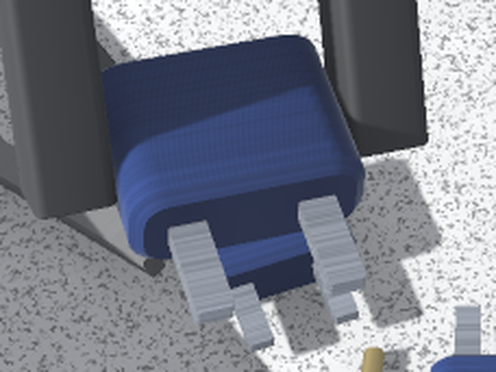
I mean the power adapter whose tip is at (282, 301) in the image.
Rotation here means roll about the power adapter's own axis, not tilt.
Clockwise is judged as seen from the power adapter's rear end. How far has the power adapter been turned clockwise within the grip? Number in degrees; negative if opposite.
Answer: 0

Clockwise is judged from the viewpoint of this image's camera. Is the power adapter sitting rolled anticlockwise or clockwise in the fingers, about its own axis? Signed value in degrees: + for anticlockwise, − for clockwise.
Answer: 0
